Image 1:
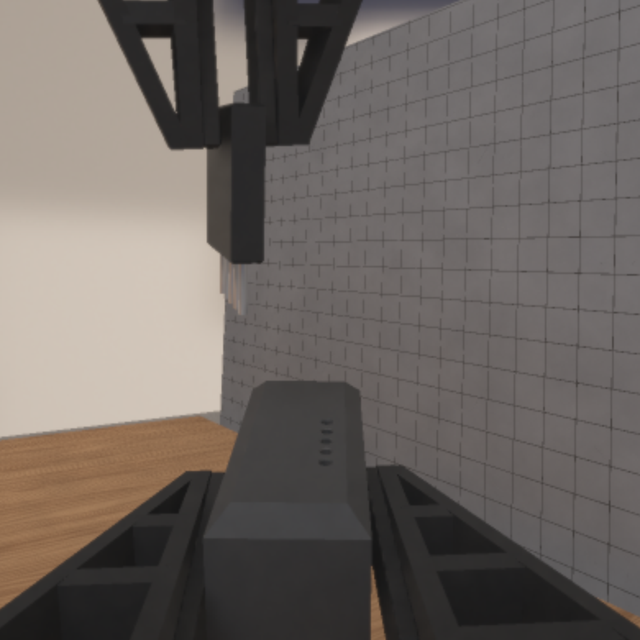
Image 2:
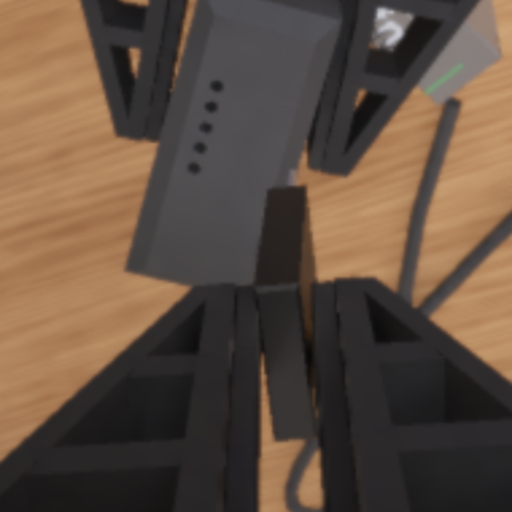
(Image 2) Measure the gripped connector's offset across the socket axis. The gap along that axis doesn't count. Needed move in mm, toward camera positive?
1.2 mm
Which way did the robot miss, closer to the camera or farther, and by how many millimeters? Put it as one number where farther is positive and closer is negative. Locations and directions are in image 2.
+1.2 mm
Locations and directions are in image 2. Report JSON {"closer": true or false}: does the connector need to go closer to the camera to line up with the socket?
{"closer": true}
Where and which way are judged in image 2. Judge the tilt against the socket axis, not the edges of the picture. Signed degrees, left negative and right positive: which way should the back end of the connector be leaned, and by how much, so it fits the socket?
+2°
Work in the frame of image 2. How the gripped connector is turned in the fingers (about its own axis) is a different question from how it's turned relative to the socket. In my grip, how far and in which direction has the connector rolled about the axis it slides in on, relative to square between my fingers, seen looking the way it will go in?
5° counterclockwise
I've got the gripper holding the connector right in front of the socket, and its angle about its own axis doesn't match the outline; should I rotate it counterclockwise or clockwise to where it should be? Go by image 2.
Rotate it 22° clockwise.
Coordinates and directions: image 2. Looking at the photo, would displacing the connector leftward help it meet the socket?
Yes
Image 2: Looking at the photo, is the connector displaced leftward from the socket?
No
